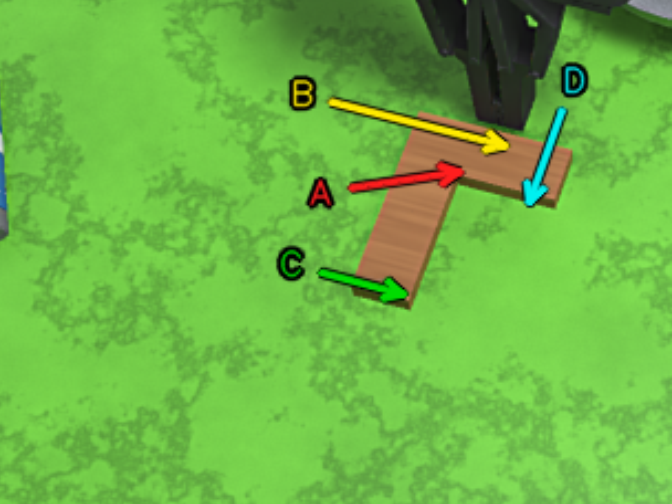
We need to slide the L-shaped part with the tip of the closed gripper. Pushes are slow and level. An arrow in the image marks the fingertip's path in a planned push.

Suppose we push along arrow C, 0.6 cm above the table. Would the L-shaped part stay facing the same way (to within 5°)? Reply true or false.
false
